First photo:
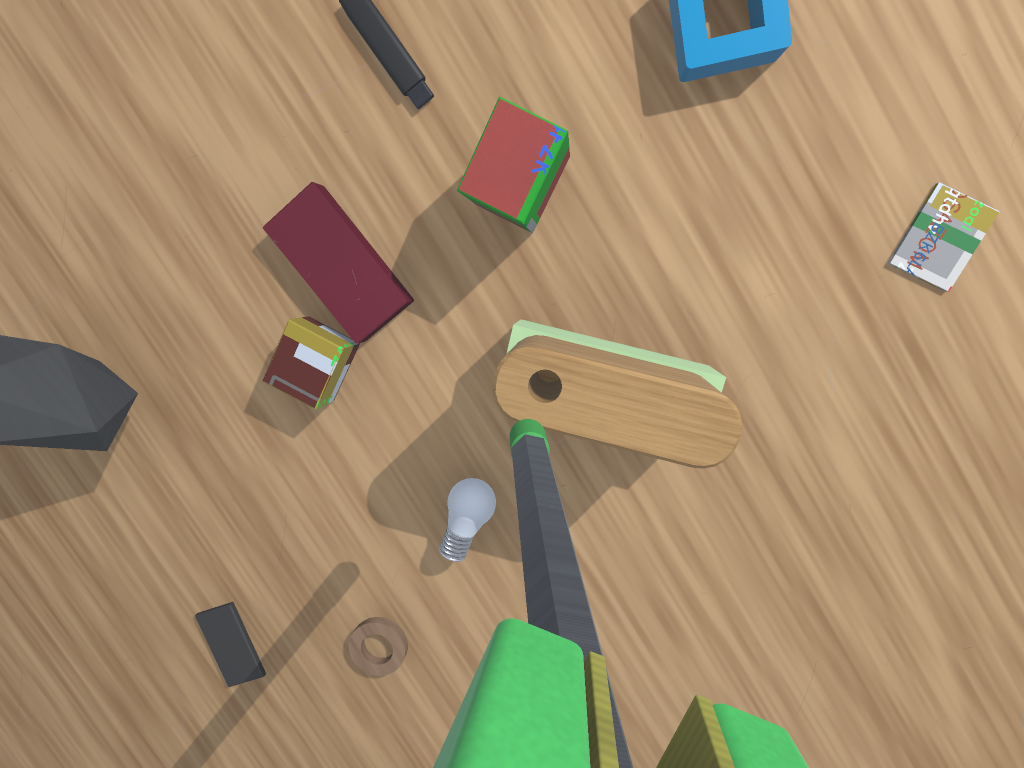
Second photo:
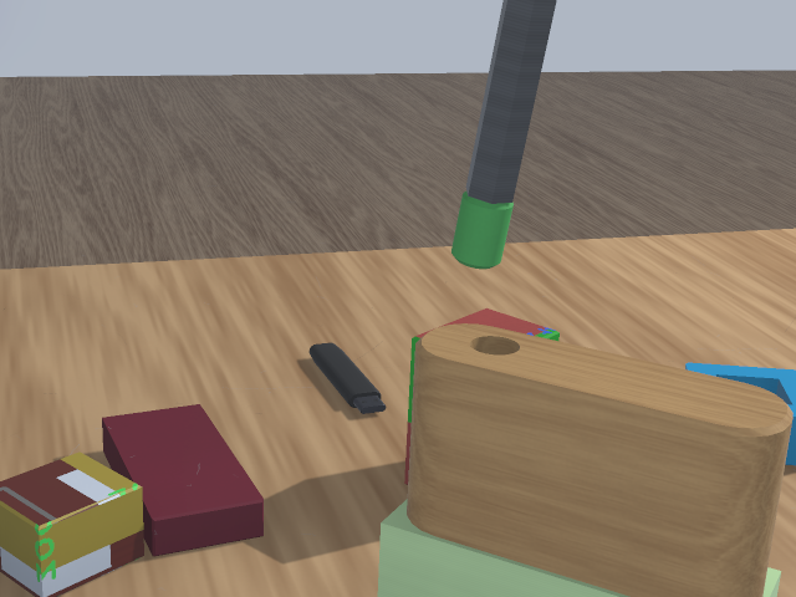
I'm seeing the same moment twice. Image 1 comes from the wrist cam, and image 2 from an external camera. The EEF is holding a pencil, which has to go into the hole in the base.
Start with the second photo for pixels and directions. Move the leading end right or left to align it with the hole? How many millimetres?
5.0 mm right
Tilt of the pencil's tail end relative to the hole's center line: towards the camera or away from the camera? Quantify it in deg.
5° towards
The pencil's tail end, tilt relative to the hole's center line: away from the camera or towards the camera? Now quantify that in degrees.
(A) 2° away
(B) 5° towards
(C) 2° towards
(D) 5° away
B
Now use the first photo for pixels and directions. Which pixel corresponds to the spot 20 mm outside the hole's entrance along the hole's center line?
(540, 399)
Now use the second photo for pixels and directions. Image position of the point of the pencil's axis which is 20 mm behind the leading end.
(495, 161)
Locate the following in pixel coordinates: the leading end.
(475, 260)
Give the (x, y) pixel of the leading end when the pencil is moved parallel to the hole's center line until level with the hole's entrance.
(468, 360)
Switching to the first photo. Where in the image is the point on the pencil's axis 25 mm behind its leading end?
(533, 468)
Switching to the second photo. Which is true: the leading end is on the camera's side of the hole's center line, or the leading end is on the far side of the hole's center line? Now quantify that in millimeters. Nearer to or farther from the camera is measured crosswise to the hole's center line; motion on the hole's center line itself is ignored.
9.0 mm to the camera's side
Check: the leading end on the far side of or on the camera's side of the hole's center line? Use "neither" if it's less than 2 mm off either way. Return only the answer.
camera's side
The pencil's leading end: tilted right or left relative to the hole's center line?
left
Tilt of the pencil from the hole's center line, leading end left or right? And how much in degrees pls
7° left
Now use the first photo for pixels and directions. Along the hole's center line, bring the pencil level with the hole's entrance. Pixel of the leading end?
(532, 417)
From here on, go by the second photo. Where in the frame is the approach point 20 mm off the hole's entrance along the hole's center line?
(502, 251)
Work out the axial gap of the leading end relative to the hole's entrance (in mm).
20.6
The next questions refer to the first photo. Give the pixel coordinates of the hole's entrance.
(544, 386)
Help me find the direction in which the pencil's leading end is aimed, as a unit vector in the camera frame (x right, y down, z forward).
[-0.03, -0.23, 0.97]
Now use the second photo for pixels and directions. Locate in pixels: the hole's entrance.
(494, 345)
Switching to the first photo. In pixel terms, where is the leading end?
(527, 435)
